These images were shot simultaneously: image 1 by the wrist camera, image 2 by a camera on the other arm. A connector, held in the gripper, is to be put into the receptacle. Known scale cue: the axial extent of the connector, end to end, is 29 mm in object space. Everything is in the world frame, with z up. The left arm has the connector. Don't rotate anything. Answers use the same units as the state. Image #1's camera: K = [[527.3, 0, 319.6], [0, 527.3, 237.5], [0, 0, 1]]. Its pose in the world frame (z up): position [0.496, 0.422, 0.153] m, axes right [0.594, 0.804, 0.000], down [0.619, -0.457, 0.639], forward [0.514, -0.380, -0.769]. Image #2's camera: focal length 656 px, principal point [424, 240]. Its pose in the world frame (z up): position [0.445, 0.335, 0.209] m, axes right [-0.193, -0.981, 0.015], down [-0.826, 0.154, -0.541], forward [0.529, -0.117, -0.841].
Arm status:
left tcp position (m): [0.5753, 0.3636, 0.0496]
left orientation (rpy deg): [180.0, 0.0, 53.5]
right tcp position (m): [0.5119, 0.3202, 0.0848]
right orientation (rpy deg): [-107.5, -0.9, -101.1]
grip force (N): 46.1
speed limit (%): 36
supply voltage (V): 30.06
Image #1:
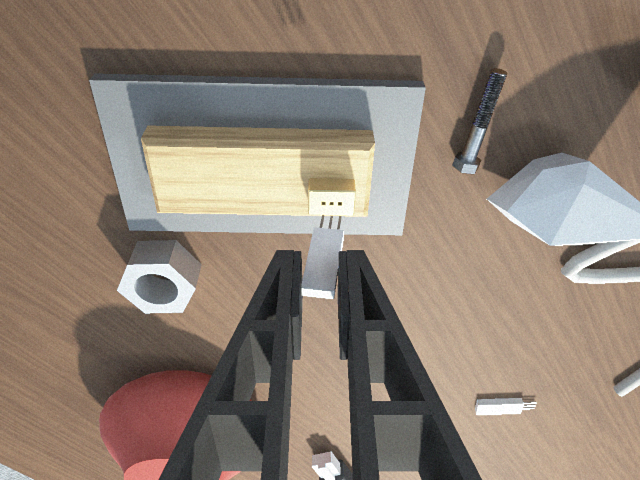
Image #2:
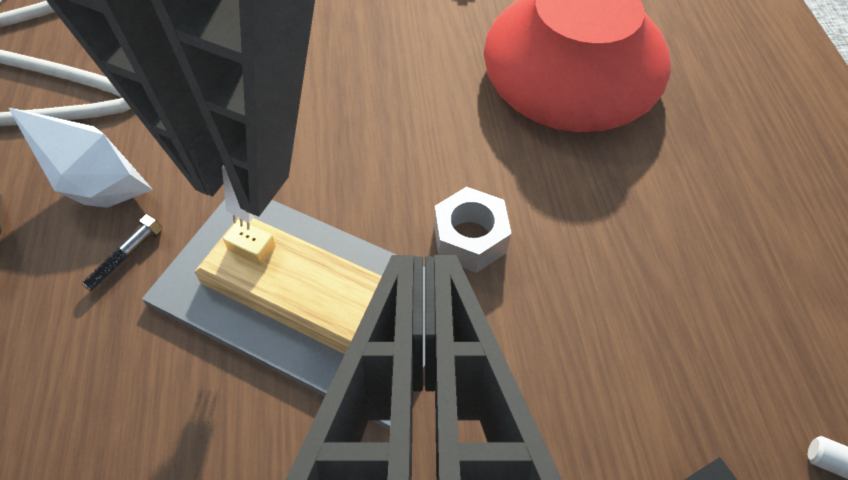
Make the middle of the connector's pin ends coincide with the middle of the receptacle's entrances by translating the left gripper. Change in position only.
[0.0007, -0.0004, -0.0074]
